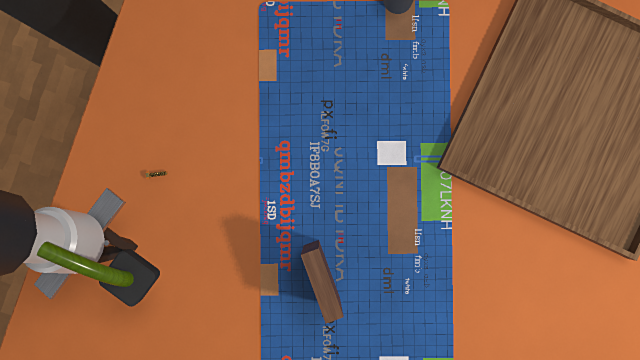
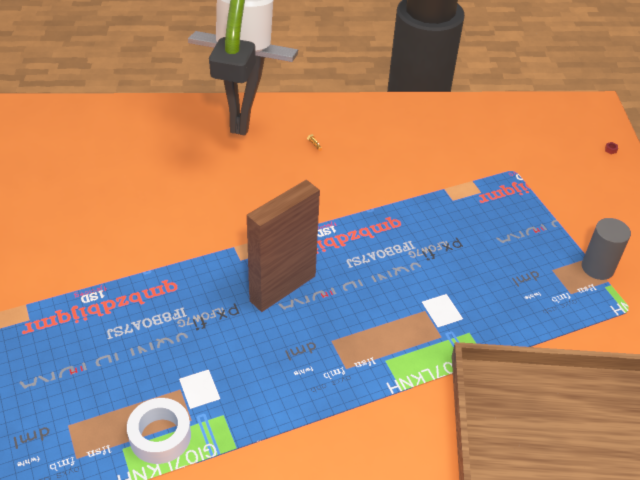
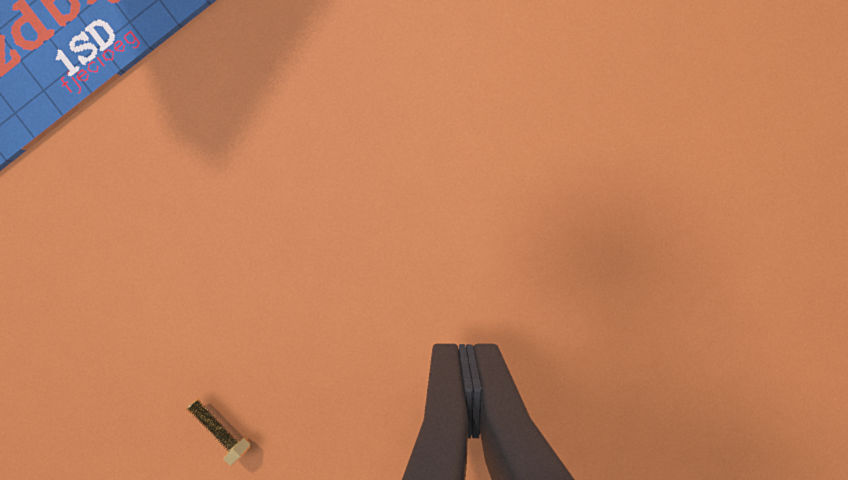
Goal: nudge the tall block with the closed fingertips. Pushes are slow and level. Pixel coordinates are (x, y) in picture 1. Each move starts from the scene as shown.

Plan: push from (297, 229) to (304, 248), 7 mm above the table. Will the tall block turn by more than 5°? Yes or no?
No

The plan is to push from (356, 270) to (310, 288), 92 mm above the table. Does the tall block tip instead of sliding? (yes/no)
yes

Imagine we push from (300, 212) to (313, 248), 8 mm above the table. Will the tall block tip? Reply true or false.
false

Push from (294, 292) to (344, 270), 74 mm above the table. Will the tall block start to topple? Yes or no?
Yes

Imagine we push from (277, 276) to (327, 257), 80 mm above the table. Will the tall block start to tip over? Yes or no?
Yes

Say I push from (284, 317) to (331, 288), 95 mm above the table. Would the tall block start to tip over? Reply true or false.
true
